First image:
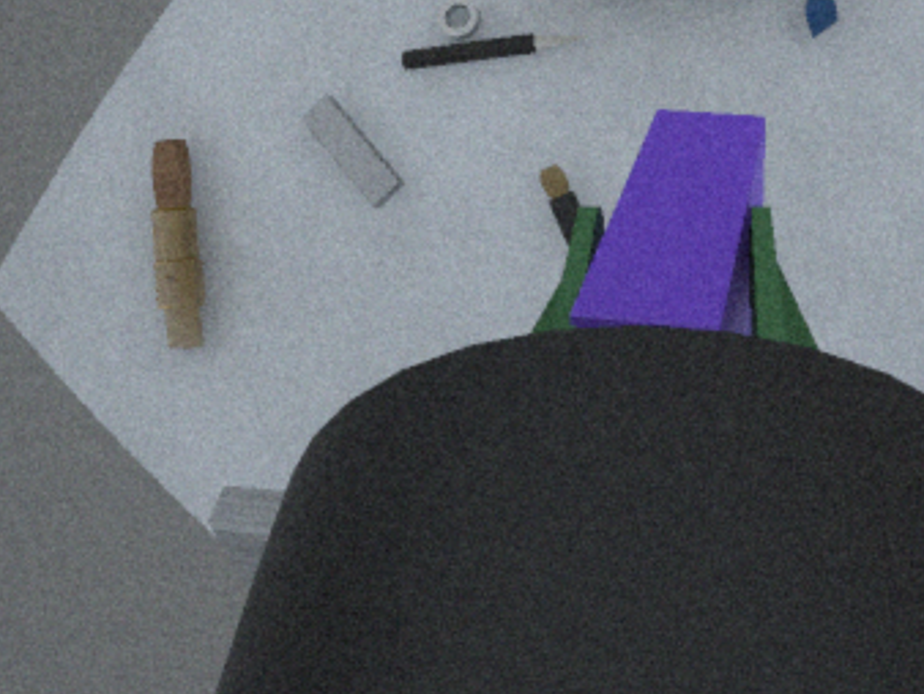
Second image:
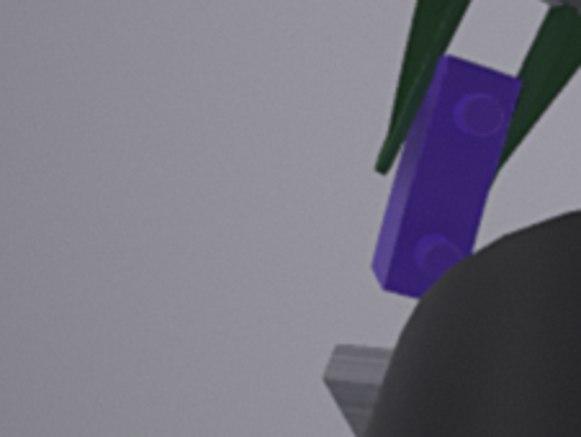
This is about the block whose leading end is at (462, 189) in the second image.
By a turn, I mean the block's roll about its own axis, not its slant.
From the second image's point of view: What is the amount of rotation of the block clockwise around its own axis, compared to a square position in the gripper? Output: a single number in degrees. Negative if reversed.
-8
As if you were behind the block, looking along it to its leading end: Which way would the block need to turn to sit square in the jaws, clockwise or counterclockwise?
counterclockwise
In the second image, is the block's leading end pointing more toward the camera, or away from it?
toward
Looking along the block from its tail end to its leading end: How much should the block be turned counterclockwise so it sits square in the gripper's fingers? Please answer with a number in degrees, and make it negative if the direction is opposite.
8
